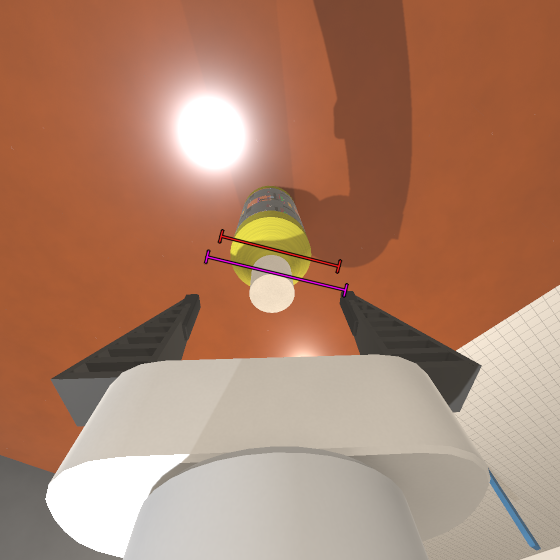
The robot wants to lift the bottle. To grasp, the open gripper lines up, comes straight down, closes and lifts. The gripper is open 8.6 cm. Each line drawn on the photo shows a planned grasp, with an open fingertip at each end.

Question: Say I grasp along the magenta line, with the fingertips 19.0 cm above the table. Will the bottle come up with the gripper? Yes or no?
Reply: No
